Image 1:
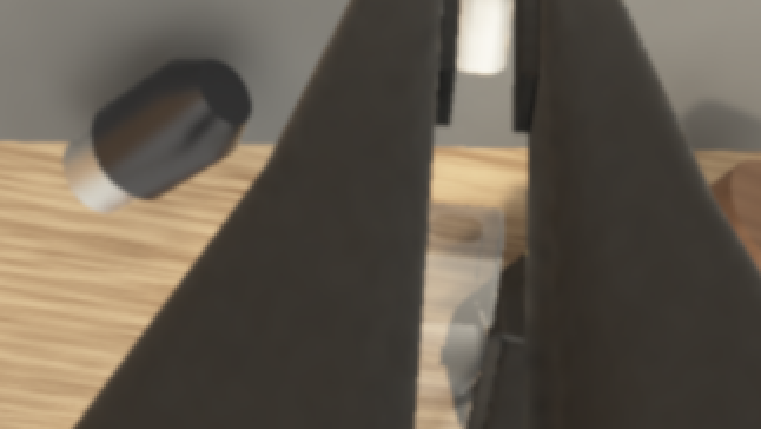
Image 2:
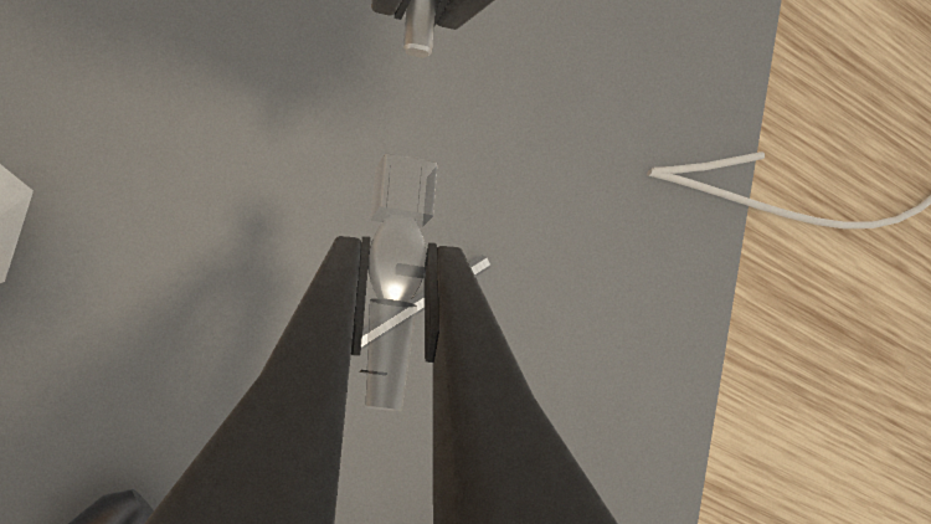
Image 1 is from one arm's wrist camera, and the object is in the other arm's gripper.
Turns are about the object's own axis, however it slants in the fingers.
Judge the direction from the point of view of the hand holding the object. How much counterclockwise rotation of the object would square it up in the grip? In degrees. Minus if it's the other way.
+10
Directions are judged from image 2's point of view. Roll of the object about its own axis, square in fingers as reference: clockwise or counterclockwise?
clockwise
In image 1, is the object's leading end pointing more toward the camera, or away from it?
toward
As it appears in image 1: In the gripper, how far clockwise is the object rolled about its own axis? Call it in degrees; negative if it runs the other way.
-10
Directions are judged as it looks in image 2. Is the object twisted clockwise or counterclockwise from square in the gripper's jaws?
clockwise
